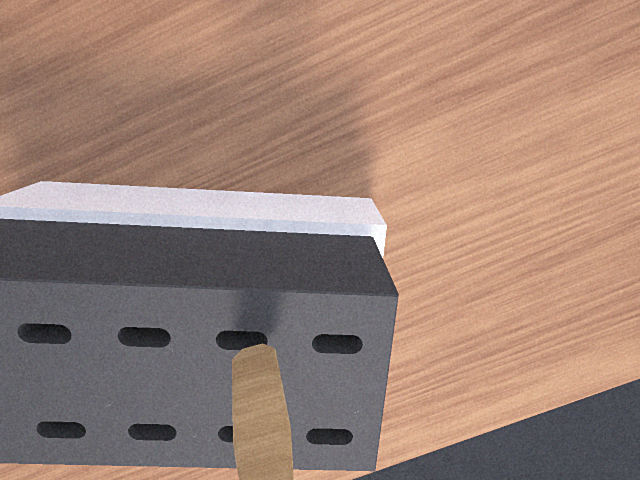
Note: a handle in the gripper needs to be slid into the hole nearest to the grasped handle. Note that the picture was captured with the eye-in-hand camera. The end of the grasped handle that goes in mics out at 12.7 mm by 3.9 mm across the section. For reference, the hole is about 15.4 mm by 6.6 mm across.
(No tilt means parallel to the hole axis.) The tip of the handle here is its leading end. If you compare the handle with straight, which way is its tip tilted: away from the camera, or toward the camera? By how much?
Away from the camera, 4.0 degrees

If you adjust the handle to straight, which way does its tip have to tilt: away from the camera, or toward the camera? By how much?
Toward the camera, 4.0 degrees

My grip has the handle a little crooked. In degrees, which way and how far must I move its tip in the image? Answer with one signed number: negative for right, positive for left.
-9.1°

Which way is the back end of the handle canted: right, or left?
It's canted right.

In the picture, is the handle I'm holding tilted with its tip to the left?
Yes

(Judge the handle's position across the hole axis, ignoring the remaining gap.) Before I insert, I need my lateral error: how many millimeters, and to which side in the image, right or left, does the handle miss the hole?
3.9 mm, right

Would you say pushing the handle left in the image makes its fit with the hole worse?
No

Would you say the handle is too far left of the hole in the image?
No

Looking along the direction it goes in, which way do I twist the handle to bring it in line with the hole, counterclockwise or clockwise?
Twist it 13.9° clockwise.

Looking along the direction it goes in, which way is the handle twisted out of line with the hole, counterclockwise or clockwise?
It's twisted 13.9° counterclockwise out of line.

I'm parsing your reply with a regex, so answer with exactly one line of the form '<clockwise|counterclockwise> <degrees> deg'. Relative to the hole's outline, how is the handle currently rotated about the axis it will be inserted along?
counterclockwise 13.9 deg
